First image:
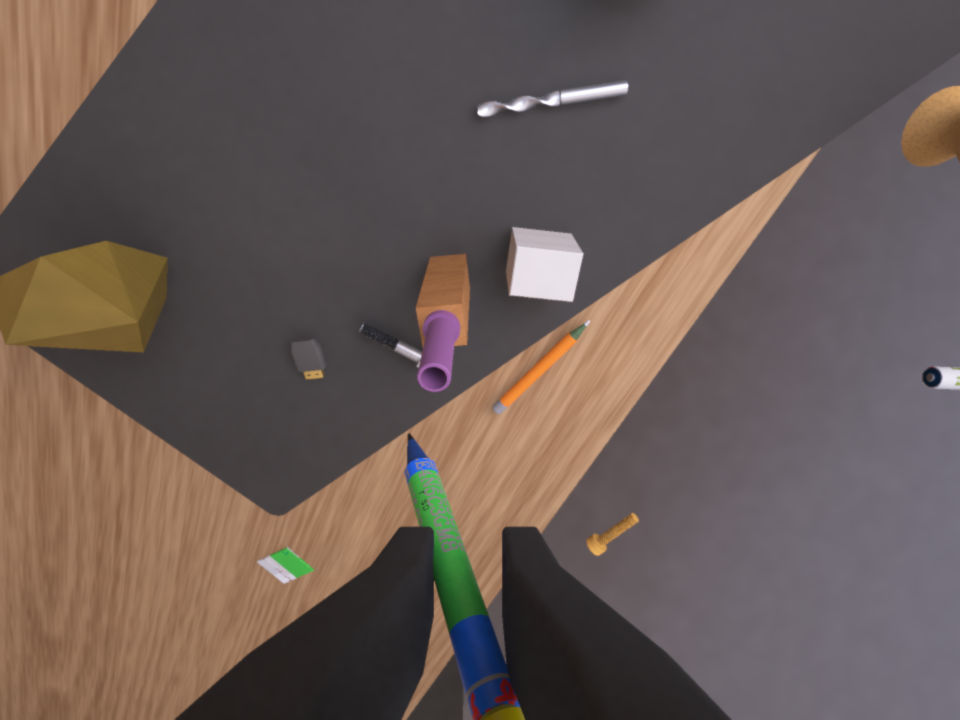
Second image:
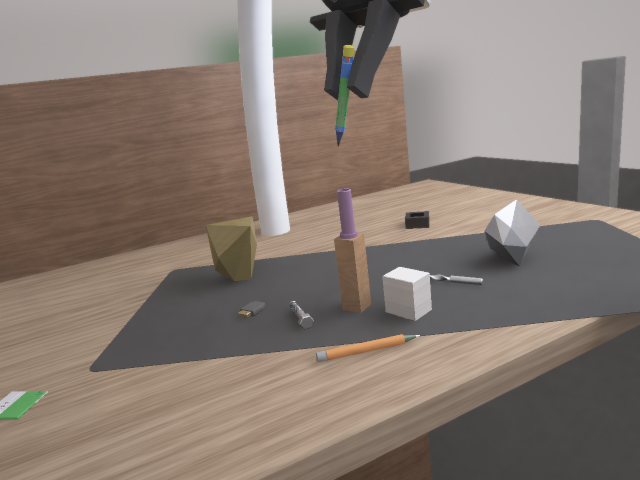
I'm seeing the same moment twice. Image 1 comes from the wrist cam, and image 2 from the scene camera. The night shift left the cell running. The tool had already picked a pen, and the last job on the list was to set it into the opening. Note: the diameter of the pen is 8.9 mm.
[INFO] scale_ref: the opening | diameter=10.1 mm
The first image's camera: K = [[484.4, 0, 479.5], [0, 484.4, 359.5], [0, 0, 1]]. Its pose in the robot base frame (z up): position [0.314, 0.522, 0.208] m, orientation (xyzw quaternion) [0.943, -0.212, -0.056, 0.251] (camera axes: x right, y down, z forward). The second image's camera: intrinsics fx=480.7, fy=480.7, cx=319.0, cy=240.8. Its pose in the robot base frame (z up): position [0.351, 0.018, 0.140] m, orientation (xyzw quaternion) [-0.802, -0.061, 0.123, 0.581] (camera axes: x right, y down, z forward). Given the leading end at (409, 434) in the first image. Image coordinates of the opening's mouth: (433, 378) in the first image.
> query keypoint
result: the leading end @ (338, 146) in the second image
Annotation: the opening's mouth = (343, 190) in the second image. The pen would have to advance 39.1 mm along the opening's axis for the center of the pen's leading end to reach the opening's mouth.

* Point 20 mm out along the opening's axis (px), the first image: (429, 409)
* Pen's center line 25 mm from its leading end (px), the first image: (428, 495)
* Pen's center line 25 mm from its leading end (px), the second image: (341, 119)
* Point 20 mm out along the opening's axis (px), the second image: (341, 168)
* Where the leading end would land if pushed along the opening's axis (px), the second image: (342, 188)
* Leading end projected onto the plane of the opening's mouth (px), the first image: (422, 368)

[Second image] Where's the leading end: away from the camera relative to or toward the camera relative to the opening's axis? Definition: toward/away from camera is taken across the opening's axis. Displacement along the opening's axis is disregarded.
Away

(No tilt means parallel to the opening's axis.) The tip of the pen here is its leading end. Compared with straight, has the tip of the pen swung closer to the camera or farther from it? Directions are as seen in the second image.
farther

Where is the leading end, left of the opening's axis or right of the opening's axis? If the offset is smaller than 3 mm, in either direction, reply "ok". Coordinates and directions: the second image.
ok

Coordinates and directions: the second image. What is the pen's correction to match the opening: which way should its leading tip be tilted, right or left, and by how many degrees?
Right, 12 degrees

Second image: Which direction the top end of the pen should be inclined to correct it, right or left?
It should be inclined to the left.
